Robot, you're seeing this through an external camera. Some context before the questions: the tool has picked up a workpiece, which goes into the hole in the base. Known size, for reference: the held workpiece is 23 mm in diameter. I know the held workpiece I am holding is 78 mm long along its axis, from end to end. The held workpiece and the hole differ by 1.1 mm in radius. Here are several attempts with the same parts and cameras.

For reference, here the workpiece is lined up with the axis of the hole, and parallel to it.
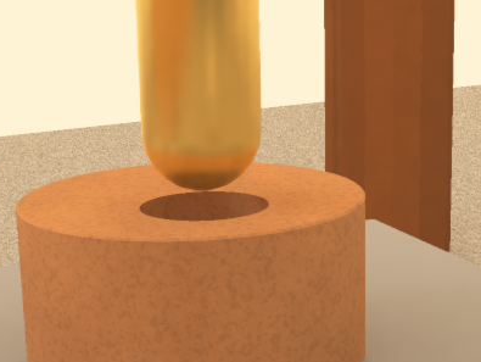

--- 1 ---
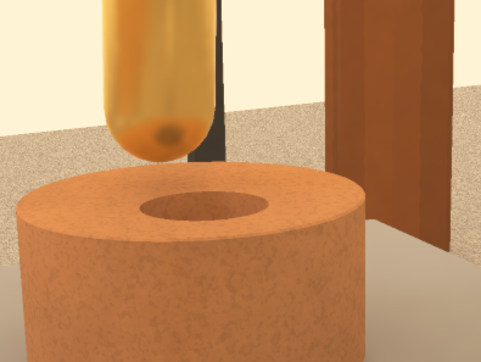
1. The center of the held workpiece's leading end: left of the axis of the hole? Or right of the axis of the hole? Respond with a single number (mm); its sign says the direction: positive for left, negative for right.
9

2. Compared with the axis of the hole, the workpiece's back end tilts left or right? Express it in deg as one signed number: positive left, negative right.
-2

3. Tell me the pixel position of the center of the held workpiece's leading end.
(159, 160)

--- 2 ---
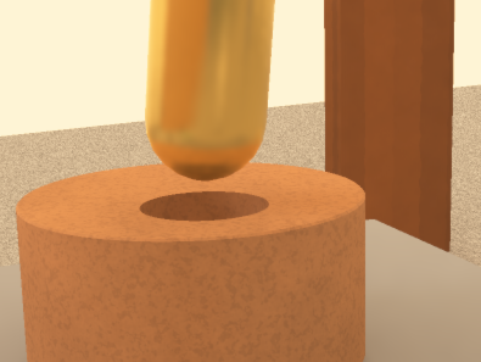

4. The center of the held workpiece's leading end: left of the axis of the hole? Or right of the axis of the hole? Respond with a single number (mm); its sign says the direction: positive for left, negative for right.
0

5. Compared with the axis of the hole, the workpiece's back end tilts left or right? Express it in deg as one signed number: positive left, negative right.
-5

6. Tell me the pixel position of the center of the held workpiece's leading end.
(202, 178)
